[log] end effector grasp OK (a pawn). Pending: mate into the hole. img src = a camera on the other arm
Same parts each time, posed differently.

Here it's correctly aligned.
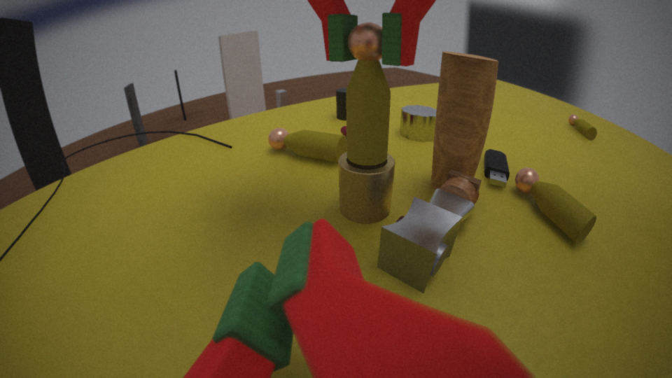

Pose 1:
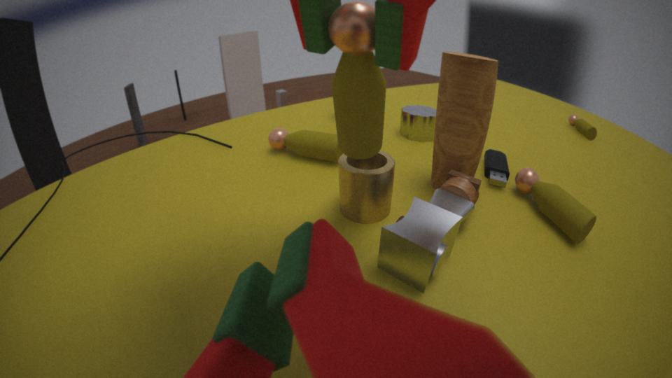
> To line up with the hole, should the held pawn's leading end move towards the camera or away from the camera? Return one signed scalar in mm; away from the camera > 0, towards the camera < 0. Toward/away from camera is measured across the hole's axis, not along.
8

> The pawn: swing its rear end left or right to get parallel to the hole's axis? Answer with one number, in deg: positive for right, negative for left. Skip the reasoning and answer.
1

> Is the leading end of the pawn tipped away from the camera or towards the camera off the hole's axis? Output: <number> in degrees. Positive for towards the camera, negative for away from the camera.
-25

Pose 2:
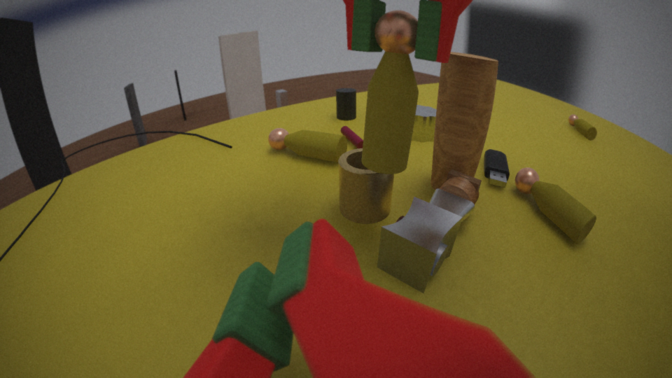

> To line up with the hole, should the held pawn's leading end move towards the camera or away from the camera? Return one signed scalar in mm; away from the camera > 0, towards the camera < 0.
15

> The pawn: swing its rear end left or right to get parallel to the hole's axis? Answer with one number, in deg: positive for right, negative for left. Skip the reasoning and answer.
-4

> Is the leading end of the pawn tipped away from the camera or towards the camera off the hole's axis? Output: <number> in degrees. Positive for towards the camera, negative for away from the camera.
2

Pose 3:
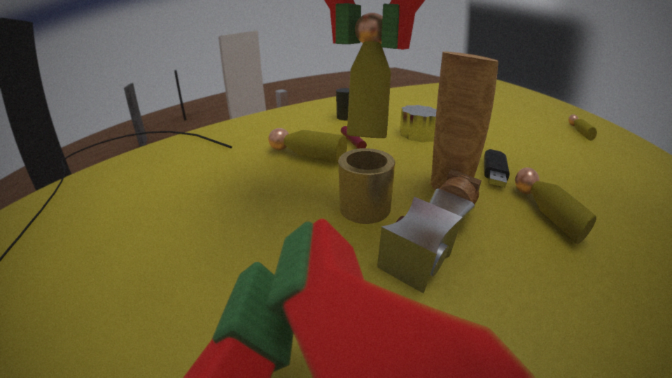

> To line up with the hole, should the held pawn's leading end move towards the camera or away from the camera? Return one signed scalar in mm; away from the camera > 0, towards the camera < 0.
-5

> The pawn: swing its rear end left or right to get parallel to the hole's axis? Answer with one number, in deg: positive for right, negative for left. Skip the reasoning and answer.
-3

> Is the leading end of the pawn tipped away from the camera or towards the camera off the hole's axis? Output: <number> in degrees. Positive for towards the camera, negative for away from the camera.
18

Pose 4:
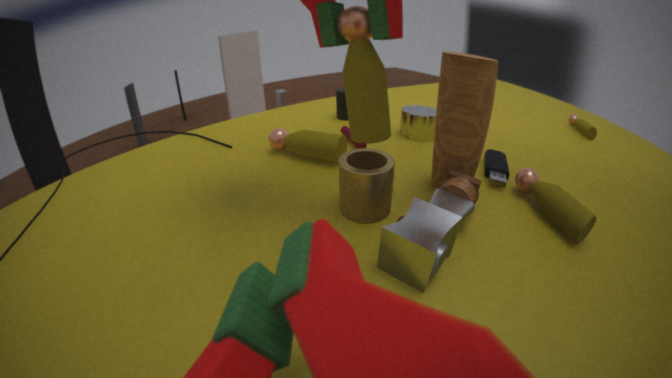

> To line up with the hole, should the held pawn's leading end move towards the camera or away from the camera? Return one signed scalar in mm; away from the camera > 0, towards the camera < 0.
-4

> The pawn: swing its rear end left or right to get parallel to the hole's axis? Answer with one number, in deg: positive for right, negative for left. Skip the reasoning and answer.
7

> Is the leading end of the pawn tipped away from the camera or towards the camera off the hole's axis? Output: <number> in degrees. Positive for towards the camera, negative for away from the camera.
5

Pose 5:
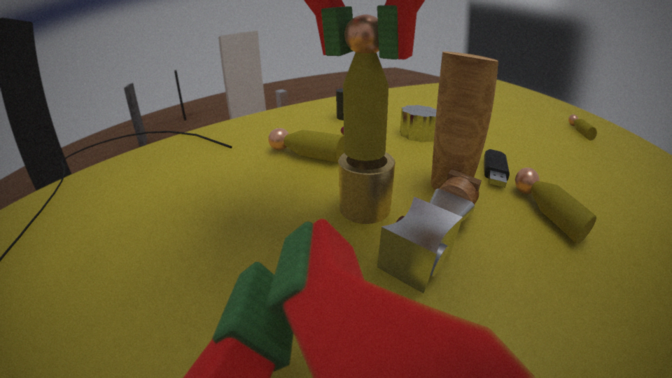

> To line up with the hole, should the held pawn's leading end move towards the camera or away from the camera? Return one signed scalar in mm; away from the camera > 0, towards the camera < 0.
2

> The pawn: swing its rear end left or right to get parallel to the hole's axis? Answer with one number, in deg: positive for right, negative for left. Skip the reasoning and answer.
0

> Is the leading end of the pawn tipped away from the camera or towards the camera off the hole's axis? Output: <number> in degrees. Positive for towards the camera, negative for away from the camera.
0

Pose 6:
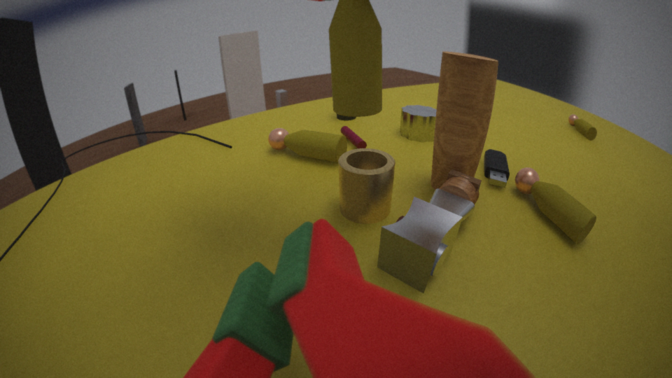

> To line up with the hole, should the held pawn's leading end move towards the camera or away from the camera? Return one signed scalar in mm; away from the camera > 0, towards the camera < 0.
13

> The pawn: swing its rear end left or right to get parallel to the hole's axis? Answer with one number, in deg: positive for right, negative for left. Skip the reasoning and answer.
1

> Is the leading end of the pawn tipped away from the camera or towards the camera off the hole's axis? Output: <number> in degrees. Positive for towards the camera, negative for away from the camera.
1

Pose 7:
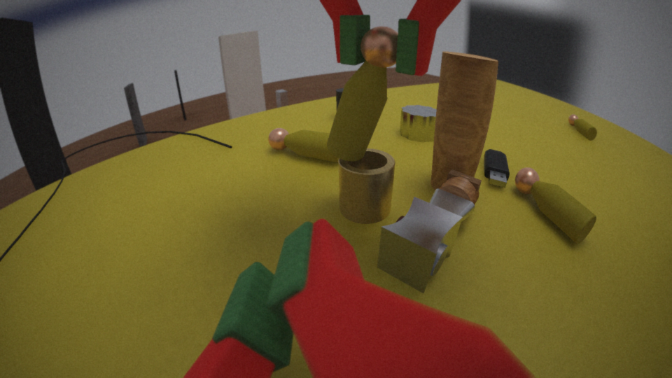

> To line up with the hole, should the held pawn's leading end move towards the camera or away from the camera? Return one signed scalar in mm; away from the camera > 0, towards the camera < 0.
-5

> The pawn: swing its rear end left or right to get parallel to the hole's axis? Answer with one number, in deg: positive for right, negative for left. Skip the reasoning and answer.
-17

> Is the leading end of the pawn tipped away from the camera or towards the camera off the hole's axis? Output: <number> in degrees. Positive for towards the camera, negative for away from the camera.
-11
